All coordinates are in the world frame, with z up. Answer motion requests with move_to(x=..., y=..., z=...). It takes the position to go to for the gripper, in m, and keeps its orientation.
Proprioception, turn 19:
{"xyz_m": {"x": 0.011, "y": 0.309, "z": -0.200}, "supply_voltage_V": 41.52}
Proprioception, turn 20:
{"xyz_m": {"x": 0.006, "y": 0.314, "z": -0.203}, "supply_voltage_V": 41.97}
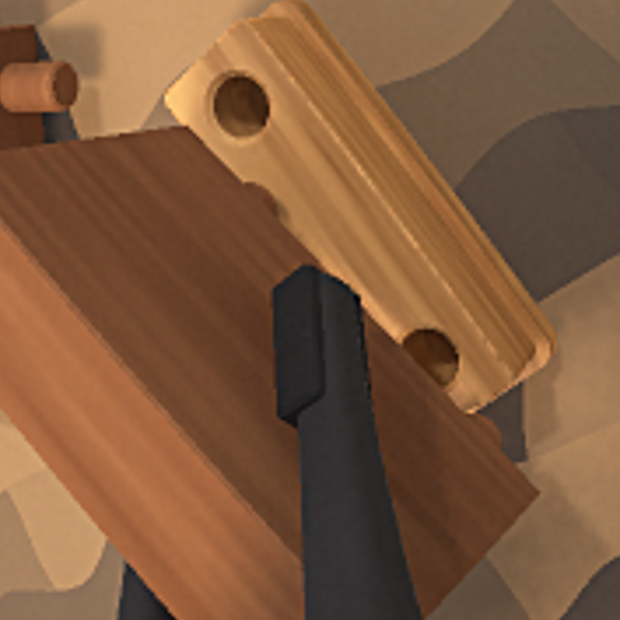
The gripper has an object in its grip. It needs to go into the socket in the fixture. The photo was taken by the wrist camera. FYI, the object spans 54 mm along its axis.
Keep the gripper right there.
move_to(x=0.006, y=0.314, z=-0.203)

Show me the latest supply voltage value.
41.97 V

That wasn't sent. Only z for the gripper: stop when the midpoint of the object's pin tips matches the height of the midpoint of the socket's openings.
move_to(x=0.006, y=0.314, z=-0.207)

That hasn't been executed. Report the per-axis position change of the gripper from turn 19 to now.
{"x": -0.005, "y": 0.005, "z": -0.003}
